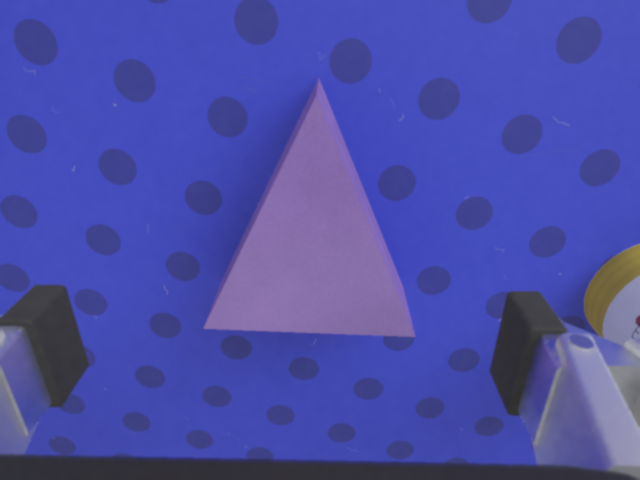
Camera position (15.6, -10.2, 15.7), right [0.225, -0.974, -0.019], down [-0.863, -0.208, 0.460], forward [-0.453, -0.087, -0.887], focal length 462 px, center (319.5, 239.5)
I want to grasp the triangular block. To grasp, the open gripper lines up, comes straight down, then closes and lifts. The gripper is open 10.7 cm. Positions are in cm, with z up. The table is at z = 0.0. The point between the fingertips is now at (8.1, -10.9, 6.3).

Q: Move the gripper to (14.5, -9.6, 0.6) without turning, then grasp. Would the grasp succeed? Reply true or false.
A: false

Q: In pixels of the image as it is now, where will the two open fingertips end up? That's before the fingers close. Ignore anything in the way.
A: (124, 34) and (481, 36)
